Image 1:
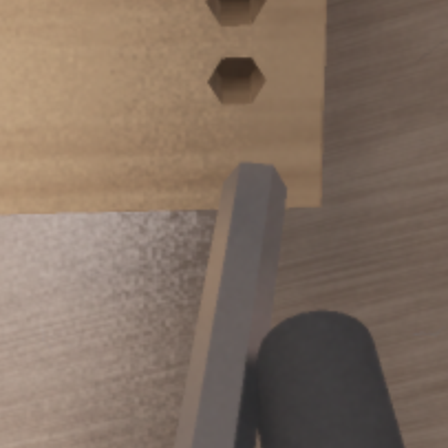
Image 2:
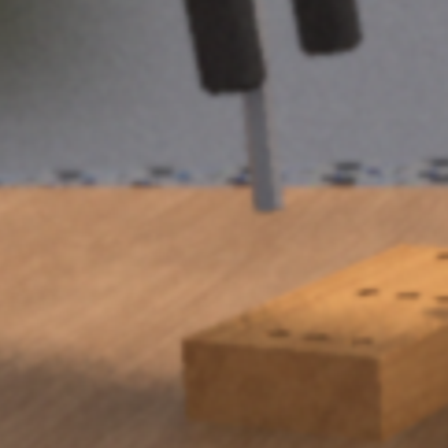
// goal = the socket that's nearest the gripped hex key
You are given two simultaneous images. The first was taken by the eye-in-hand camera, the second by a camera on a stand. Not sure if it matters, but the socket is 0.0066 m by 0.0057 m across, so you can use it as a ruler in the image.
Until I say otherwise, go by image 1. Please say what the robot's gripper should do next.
Tilt the gripped hex key's tail end 8° right and 8° to the near side, pivoting on its tip. Twist it 4° counterclockwise, as seen from its tail end. Move the gripped hex key 1.2 mm left. Then slide it straight in.
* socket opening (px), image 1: (236, 81)
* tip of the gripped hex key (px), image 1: (255, 183)
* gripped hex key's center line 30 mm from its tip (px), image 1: (220, 409)
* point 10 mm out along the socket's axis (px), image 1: (239, 120)
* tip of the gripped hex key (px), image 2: (269, 212)
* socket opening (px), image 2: (276, 333)
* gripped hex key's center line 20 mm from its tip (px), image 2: (258, 107)
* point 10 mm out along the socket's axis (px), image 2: (274, 284)
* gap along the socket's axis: 24.5 mm
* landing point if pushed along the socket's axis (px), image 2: (275, 335)
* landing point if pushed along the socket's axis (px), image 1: (247, 77)
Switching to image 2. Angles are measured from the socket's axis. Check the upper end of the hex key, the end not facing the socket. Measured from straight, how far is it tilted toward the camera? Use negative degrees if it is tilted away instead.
-10°
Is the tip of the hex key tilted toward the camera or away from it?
toward
